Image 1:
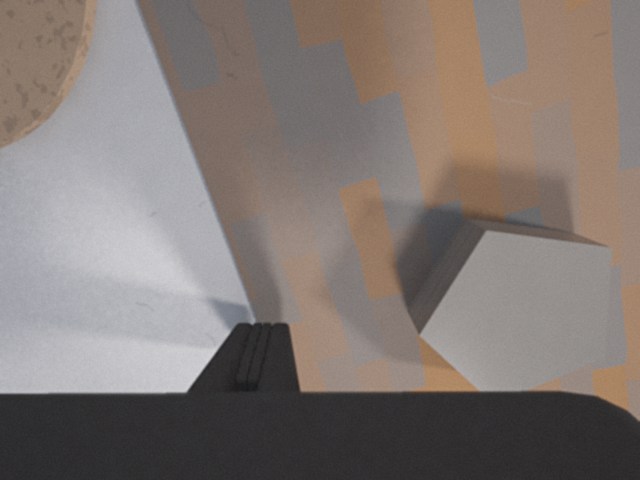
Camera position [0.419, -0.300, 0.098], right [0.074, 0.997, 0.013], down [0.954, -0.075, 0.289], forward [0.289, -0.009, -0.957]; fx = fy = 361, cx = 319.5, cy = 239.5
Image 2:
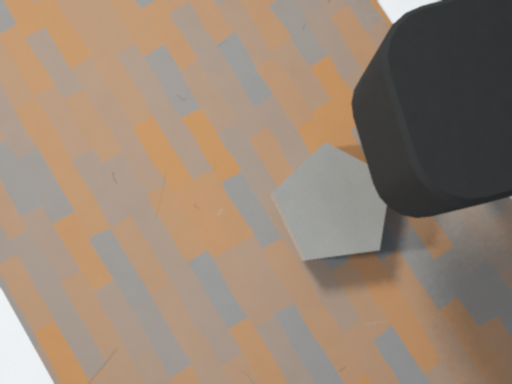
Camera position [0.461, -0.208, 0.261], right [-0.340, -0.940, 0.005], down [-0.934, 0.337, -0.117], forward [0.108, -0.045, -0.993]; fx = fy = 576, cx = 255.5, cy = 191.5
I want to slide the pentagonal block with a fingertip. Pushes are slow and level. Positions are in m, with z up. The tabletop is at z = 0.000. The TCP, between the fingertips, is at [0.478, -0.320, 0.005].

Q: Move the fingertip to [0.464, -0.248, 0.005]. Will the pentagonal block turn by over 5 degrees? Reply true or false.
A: true

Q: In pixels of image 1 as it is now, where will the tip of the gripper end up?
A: [510, 281]

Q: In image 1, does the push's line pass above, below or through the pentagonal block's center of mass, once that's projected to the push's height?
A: Above it
